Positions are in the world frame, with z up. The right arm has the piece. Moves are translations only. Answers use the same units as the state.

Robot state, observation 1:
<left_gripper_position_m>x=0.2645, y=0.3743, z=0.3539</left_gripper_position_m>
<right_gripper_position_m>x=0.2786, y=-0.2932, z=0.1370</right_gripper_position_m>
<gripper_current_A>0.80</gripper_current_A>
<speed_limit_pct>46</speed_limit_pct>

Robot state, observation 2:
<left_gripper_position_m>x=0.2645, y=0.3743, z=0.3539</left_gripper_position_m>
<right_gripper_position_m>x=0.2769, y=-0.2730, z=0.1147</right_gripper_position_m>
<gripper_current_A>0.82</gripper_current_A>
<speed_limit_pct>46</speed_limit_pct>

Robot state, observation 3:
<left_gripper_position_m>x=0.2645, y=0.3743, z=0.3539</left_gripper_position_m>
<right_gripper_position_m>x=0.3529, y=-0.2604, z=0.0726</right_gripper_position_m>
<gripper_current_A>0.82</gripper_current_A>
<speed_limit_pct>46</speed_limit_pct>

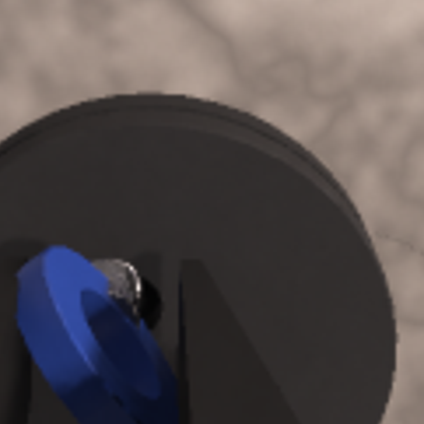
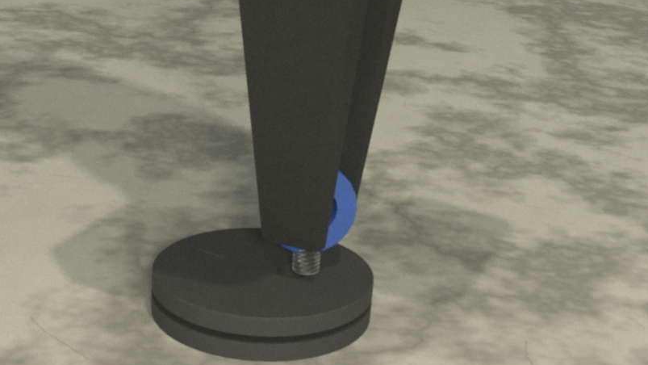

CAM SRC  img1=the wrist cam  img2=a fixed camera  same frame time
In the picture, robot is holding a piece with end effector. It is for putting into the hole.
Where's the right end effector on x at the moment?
0.3529 m
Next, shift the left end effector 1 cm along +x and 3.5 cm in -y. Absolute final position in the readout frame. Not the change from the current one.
x=0.2745, y=0.3393, z=0.3539
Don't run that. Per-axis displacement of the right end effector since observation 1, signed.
x=0.0743, y=0.0328, z=-0.0644
